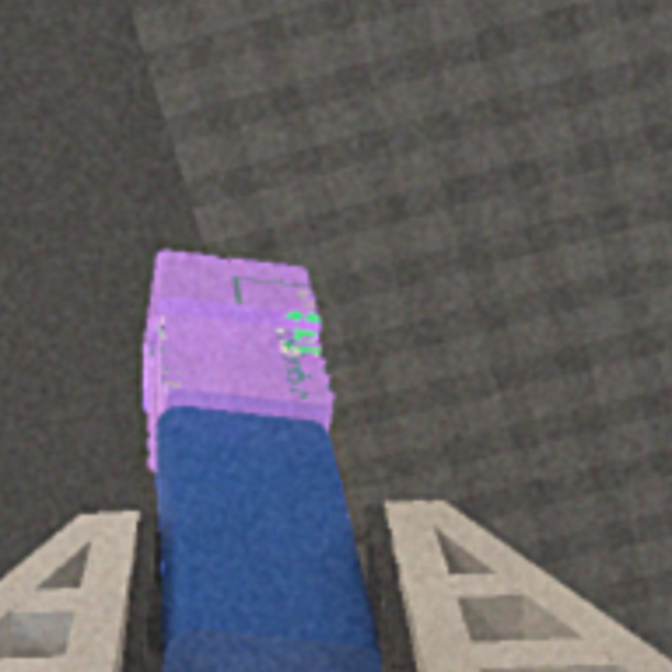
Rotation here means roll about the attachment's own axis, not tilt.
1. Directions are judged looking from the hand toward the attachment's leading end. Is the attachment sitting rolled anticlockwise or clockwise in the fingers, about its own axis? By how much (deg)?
11° clockwise
